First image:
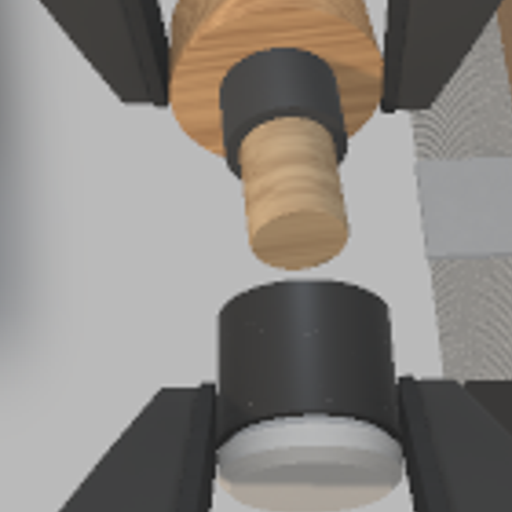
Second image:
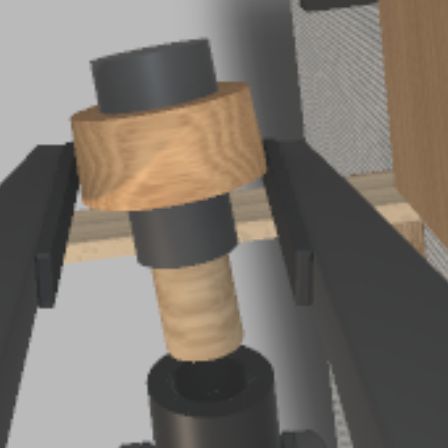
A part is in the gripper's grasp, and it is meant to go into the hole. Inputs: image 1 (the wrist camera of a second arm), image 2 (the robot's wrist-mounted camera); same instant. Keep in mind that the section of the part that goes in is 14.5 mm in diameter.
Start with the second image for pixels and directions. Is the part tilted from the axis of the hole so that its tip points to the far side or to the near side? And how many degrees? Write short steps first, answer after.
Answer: If it were straight, the part would be seen about 59° from end-on
It's seen about 67° from end-on
Its back end leans 67 - 59 = 8° to the far side, so its tip points to the near side
Answer: near side, 8°
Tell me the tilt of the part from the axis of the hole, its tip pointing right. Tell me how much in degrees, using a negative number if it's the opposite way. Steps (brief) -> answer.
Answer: Tip at (205, 343)
50 mm back along its center line: (154, 76)
If it were straight, that would be at (176, 79)
The difference has a component of 22.4 px left
At about 5.53 px/mm, that's 22.4 / 5.53 = 4.1 mm
Its back end leans asin(4.1 / 50) = 5° that way, so its tip points right
Answer: 5
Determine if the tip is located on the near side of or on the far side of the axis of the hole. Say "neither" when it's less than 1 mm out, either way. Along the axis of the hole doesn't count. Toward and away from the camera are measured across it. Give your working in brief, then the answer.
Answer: The second image: tip at (205, 343), hole at (209, 376)
The first image: tip at (299, 241), hole at (303, 319)
Let g be the gap along the axis, d the offset away from the second image's camera, and s the offset to the right in the second image
s ≈ -0.1 mm
In the second image it looks 5.5 mm out along the axis: 0.84 g + 0.54 d = 5.5
In the first image it looks 11.2 mm out along the axis: 0.9 g - 0.44 d - 0.01 s = 11.2
Solving: g = 9.9 mm, d = -5.2 mm
Answer: near side
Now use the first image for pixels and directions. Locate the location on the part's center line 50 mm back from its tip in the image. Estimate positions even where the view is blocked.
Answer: (266, 11)
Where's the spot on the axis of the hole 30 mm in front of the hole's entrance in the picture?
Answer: (296, 147)
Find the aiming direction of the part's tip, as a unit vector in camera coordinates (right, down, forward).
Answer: [0.09, 0.78, -0.62]
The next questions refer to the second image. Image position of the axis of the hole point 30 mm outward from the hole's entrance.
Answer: (193, 228)
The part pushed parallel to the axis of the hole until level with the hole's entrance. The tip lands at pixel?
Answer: (211, 393)
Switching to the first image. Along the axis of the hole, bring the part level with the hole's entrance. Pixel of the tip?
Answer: (302, 303)
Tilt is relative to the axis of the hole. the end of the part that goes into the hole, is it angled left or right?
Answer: right
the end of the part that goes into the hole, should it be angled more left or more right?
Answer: left
